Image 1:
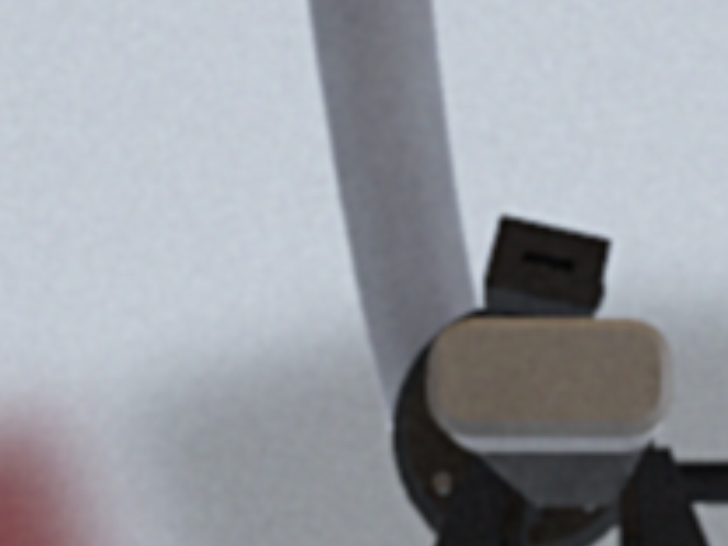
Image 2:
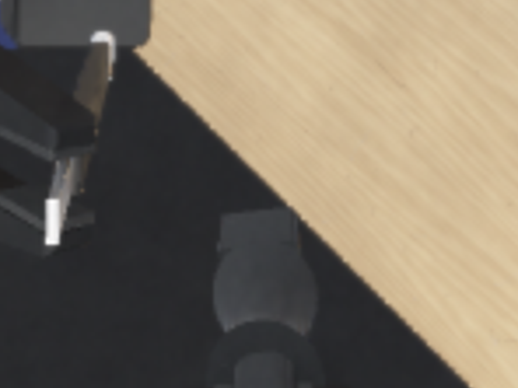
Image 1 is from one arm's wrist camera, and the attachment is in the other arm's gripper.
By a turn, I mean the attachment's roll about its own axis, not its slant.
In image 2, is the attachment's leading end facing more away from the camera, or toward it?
Away
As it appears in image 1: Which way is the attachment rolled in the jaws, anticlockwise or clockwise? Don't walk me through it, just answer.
Clockwise
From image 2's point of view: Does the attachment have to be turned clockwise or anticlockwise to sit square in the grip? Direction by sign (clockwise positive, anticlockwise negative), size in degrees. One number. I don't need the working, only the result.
+6
